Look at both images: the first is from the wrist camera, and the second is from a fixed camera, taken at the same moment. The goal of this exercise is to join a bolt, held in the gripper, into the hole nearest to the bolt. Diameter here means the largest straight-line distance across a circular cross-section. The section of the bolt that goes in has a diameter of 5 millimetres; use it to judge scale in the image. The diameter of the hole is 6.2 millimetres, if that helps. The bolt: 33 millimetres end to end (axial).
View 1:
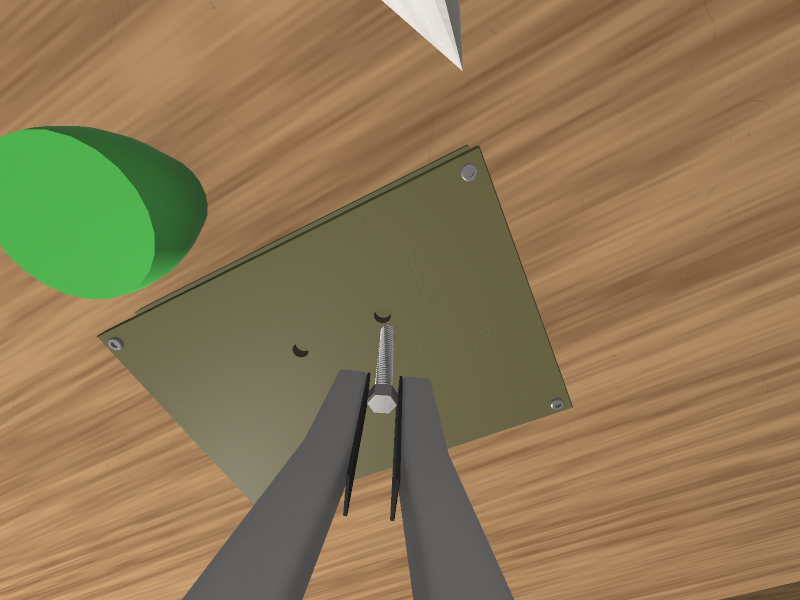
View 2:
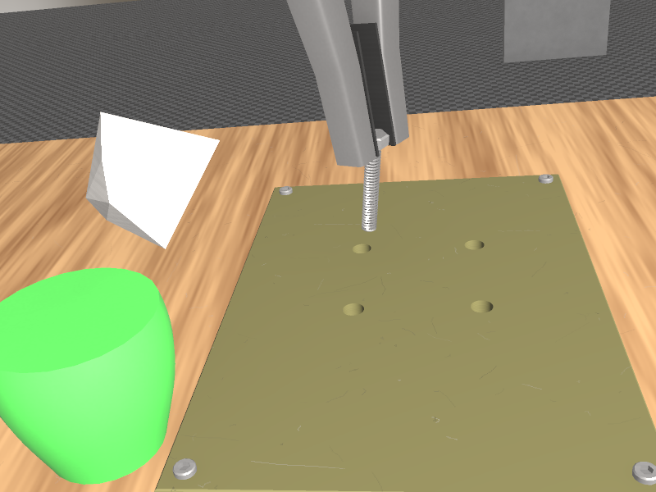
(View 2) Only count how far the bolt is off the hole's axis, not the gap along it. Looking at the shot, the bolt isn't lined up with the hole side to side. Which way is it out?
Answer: Right

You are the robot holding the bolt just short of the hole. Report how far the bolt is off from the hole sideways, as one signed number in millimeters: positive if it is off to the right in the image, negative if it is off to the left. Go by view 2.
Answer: +2.9 mm

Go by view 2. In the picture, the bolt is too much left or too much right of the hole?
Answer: Too much right

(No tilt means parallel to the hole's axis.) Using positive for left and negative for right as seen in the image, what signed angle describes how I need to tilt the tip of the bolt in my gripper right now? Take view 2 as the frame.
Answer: -7°

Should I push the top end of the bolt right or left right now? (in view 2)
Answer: Left

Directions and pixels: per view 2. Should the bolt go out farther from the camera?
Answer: No

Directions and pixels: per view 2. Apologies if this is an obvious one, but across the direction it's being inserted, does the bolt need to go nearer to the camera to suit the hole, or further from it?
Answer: nearer

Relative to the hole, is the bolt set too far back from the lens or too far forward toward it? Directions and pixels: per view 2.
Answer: Too far back from the lens, 0.9 mm.

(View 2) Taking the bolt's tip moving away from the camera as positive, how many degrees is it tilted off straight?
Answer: 4°
